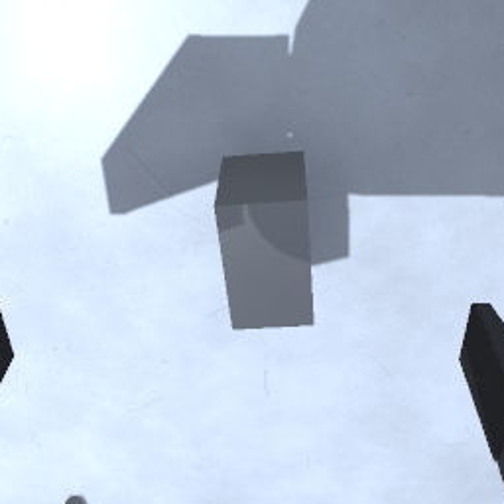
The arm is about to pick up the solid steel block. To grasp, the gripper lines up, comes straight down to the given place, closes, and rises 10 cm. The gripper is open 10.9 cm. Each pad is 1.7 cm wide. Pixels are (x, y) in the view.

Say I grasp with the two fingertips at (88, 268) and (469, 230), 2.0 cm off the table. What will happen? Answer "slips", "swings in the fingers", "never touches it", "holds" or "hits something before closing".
holds
